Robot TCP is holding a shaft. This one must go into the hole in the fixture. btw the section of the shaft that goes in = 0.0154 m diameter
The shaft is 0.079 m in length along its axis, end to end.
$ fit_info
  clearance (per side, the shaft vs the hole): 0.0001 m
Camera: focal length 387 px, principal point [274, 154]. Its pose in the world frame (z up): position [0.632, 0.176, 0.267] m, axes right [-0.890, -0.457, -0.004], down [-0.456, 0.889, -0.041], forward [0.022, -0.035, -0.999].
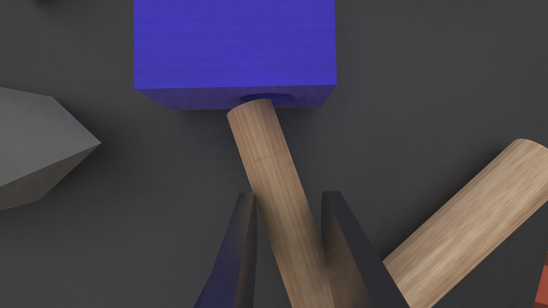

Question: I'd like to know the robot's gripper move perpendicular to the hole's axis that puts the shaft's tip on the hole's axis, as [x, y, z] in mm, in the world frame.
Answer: [-5.5, -3.0, -0.9]

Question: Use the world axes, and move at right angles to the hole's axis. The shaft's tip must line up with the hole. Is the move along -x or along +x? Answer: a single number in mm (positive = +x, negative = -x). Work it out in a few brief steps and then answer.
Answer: Move right ≈ 6.3 mm, along [-0.88, -0.47, -0.04]
Move to the far side ≈ 0.6 mm, along [0.04, 0.02, -1.00]
x: 6.3 × -0.88 + 0.6 × 0.04 = -5.5 mm
So: -5.5

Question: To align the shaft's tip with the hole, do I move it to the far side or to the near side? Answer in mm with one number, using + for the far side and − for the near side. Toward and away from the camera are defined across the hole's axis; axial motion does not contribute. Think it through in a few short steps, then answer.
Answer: Tip at [249, 108], hole at [268, 98]
Gap along the axis ≈ 3.3 mm
Pushed straight in, it lands at [248, 98]
Its miss has a component of 0.3 px to the near side
Scale that way ≈ 0.56 px/mm
Offset = 0.3 / 0.56 = 0.5 mm
So: 0.5

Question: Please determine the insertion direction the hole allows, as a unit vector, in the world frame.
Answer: [0.48, -0.88, 0.00]

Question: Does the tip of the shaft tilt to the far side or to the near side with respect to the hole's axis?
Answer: Far side

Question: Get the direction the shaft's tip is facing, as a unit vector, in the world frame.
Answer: [0.72, -0.69, -0.09]

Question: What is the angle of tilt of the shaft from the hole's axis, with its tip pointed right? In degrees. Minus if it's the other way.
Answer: -18

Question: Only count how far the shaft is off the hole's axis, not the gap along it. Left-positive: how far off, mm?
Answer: 6.3 mm

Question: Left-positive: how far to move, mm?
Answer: -6.3 mm

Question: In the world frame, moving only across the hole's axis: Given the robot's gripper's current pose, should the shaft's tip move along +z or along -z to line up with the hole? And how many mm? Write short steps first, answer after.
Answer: Move right ≈ 6.3 mm, along [-0.88, -0.47, -0.04]
Move to the far side ≈ 0.6 mm, along [0.04, 0.02, -1.00]
z: 6.3 × -0.04 + 0.6 × -1.0 = -0.9 mm
So: 0.9 mm -z
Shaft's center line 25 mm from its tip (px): [274, 180]
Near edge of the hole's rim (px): [268, 94]
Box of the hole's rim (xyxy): [244, 94, 291, 102]
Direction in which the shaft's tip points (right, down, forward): [-0.33, -0.94, 0.13]
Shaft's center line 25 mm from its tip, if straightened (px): [250, 184]
